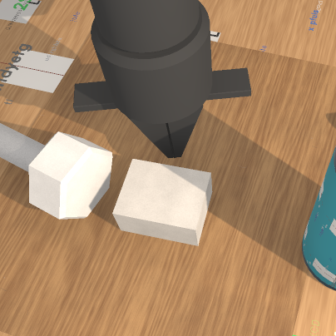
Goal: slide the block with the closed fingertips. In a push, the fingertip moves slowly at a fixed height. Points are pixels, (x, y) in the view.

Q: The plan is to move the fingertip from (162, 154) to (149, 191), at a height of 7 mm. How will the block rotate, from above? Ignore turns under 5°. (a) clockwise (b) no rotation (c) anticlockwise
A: c
